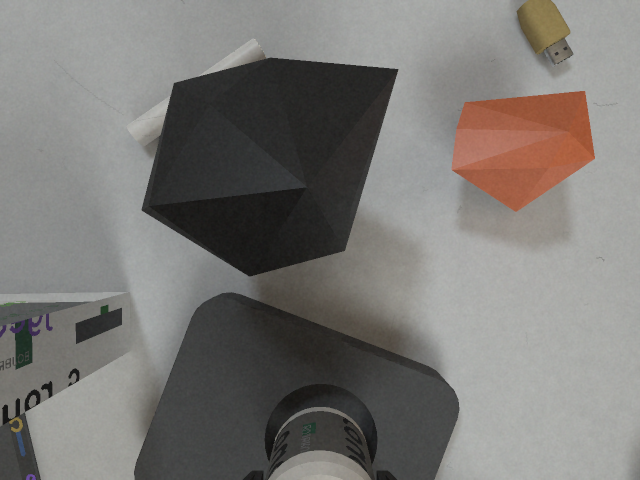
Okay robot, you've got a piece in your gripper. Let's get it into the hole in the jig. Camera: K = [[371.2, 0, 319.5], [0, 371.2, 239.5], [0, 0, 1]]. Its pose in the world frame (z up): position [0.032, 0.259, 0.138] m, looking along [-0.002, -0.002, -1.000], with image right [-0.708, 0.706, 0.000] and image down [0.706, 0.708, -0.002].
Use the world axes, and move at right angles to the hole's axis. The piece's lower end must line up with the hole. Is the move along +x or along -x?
-x

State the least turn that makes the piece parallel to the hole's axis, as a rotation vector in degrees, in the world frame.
[0, 0, 0]
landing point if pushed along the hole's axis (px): (320, 447)
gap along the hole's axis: 1.9 mm

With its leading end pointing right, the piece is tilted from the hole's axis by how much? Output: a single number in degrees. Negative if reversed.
0.3

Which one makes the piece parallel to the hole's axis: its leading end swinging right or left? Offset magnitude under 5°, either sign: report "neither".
neither
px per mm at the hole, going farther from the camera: 3.0
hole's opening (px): (321, 440)

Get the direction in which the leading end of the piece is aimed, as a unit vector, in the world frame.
[0.00, 0.00, -1.00]

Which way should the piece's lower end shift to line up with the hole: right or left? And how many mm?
right, 0.2 mm
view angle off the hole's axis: 28.2°

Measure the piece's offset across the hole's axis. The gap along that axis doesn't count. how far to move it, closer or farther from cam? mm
closer, 2.5 mm

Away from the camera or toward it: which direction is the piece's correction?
Toward the camera.
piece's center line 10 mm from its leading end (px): (320, 469)
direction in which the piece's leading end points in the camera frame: [0.01, 0.00, 1.00]
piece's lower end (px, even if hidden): (320, 451)

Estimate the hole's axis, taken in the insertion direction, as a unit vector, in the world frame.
[0.00, 0.00, -1.00]
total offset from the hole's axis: 2.6 mm
